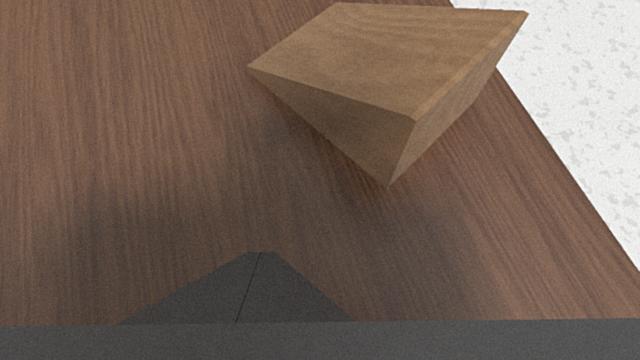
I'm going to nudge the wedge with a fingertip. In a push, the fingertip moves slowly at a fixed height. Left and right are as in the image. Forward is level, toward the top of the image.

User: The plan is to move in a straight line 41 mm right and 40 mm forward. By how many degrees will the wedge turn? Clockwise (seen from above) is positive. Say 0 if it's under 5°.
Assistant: -11

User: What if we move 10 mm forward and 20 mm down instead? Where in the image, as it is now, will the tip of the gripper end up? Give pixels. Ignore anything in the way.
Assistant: (273, 243)
